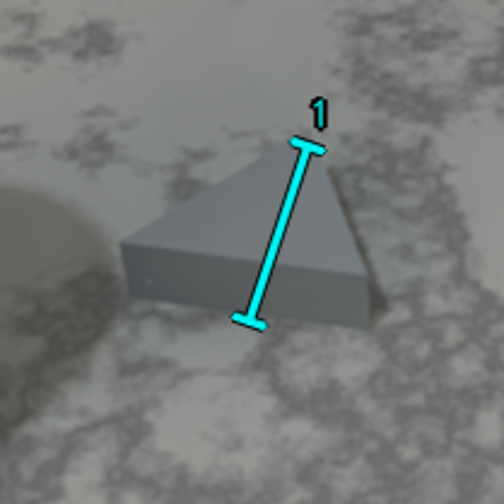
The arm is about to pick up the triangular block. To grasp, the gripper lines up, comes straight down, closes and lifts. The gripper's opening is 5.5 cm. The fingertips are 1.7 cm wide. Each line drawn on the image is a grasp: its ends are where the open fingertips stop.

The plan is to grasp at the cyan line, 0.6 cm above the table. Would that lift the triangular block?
Yes
